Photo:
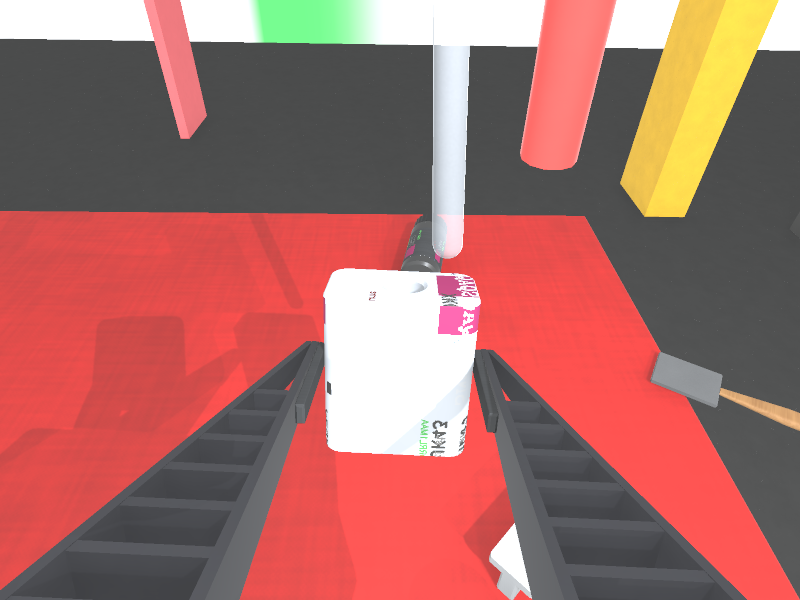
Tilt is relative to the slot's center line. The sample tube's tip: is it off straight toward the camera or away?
Away, by 5°.
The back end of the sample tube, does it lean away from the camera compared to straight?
No
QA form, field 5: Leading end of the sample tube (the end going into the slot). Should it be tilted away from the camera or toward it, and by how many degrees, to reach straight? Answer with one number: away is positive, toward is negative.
-5°
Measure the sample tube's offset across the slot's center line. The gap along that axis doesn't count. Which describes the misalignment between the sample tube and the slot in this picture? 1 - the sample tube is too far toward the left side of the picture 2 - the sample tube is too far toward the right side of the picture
2
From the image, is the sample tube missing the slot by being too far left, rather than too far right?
No
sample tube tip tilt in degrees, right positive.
4
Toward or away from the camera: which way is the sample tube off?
Away from the camera
